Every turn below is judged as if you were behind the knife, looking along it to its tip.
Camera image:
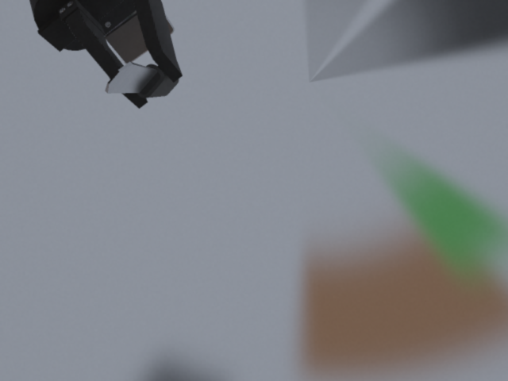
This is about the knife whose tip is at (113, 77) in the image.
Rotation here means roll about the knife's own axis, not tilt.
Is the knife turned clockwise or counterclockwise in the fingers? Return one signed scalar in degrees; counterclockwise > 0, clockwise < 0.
-11
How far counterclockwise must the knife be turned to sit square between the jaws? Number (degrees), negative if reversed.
11
